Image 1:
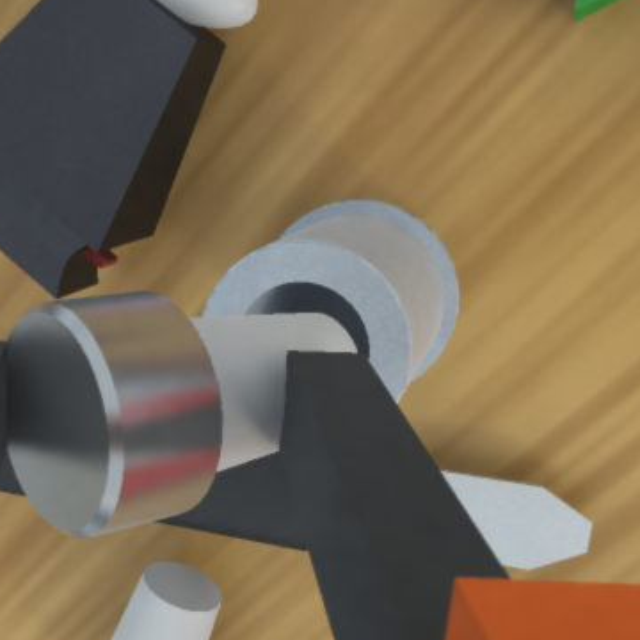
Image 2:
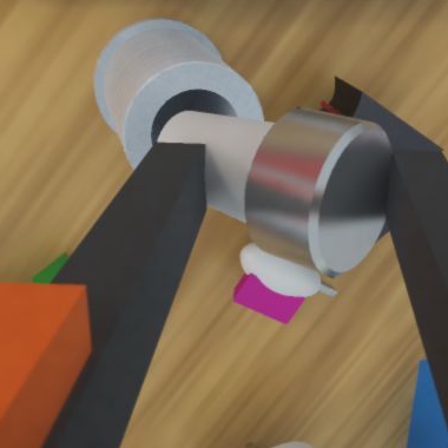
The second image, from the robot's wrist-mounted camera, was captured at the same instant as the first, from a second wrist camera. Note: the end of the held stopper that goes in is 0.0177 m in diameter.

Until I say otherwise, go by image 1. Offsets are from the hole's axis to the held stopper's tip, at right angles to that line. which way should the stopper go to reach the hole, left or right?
left
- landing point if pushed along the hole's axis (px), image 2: (174, 133)

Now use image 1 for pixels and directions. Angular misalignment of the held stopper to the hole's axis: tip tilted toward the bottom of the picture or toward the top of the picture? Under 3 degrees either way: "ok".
ok
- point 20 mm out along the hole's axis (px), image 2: (221, 168)
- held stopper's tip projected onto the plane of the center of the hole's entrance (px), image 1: (334, 355)
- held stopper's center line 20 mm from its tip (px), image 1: (186, 397)
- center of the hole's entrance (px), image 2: (196, 133)
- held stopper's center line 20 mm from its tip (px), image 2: (269, 175)
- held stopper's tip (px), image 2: (184, 150)

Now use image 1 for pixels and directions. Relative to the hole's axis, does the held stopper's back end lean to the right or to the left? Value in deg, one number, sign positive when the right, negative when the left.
-34

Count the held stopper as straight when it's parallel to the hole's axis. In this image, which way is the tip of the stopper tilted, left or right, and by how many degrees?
Right, 34 degrees
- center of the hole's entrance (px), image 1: (301, 349)
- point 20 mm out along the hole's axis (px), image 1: (260, 385)
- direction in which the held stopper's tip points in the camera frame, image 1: [0.83, -0.16, 0.53]
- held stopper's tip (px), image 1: (317, 373)
